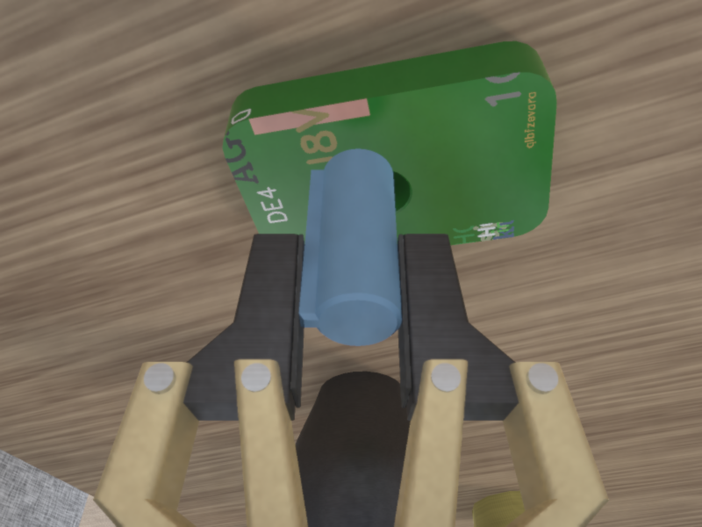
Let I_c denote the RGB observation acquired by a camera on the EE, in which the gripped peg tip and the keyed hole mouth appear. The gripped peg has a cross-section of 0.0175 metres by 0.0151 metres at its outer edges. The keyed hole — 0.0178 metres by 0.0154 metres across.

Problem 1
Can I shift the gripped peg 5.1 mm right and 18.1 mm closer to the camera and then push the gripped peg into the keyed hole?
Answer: No. That move goes the wrong way. Twist the gripped peg 11 degrees counterclockwise, as seen from its back end. Shift the gripped peg 5.1 mm right and 18.1 mm farther from the camera. Then push it straight in.
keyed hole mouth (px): (380, 194)
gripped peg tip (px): (358, 174)
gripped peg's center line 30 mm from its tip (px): (357, 281)
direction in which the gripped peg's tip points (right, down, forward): [0.01, -0.75, 0.66]
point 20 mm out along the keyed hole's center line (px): (383, 251)
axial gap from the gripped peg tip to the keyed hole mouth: 14.2 mm
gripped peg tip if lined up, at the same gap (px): (382, 233)
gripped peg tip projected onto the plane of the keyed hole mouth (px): (357, 136)
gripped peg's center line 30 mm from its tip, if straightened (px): (359, 280)
